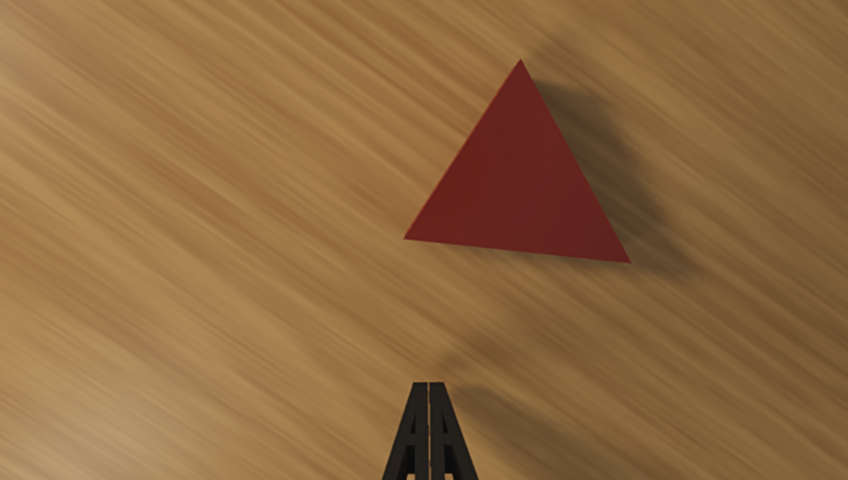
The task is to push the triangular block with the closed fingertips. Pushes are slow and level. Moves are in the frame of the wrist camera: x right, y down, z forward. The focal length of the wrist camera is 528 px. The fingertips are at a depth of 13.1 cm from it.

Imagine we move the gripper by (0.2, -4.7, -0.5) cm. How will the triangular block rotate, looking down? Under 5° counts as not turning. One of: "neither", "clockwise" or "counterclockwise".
clockwise
